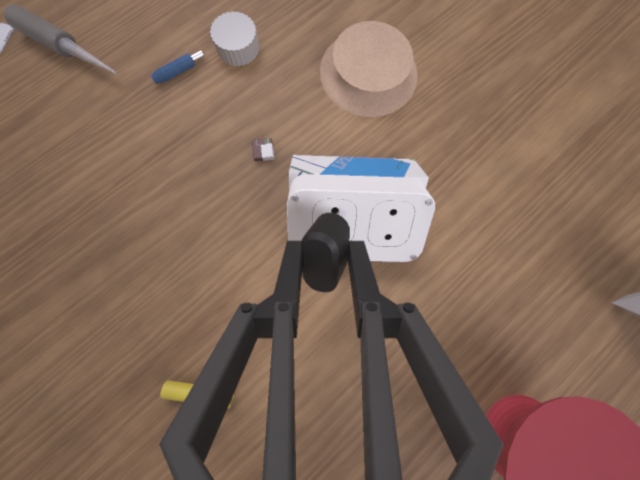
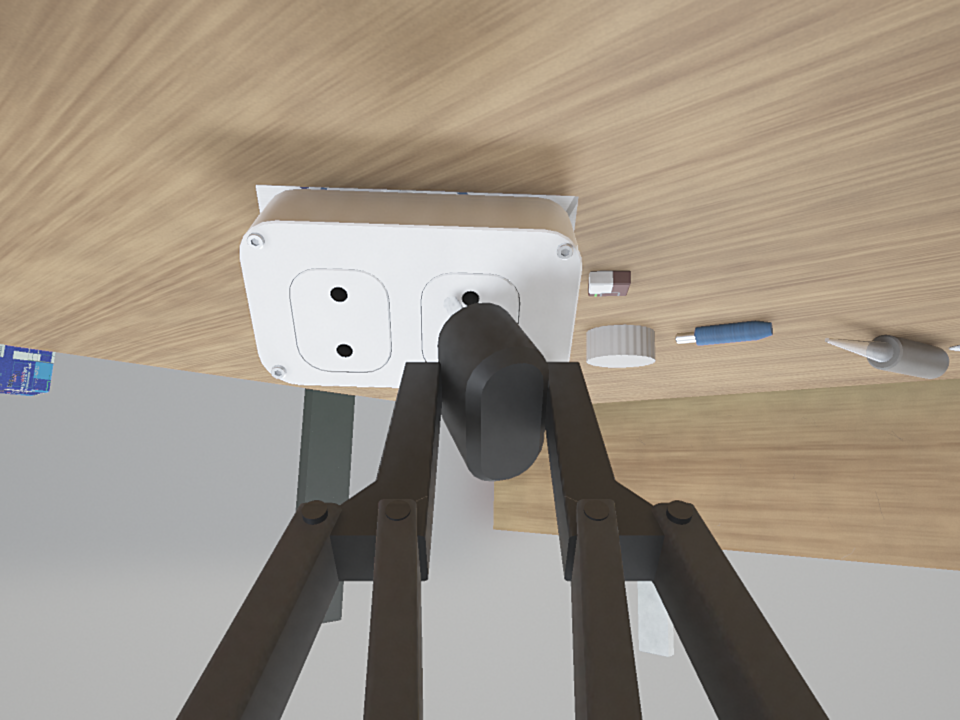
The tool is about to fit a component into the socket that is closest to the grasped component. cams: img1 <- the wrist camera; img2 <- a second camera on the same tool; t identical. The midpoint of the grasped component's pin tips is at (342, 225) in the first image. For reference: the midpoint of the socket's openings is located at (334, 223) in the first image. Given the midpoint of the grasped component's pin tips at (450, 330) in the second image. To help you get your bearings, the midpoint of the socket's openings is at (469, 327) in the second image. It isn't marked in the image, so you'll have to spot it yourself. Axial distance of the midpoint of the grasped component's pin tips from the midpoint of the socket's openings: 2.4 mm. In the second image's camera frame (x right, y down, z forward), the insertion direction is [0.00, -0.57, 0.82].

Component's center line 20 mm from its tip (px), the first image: (332, 242)
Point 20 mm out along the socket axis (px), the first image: (335, 240)
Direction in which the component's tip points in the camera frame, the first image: [0.35, -0.53, 0.77]
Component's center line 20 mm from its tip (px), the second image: (475, 368)
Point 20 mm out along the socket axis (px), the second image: (468, 367)
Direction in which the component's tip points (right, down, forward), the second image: [-0.35, -0.53, 0.77]
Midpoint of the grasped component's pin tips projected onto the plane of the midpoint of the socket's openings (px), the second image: (451, 326)
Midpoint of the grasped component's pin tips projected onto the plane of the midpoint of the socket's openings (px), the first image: (342, 223)

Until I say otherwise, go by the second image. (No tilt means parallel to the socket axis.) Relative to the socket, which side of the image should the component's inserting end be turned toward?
Right

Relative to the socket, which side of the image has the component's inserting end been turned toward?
Left

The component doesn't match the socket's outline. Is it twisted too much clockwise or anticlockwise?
anticlockwise
